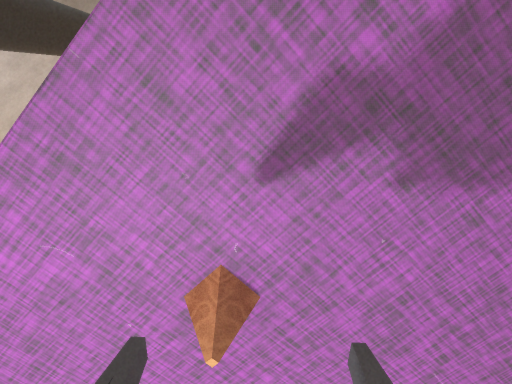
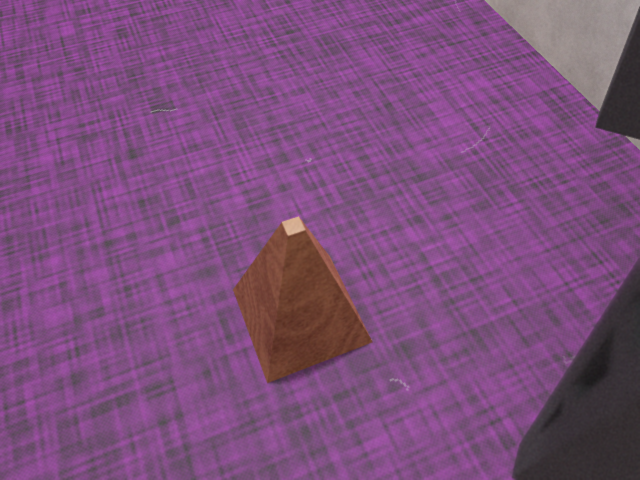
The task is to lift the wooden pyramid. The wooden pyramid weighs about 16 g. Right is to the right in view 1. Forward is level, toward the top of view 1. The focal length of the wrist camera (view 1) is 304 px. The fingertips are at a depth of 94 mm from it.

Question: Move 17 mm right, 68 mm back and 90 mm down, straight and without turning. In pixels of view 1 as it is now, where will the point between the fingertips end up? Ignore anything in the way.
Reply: (277, 312)

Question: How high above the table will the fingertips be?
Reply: 9 mm

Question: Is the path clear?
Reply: No.

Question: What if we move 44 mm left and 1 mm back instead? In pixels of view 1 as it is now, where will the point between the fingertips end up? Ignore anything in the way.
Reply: (108, 352)

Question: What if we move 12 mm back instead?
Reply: (248, 378)
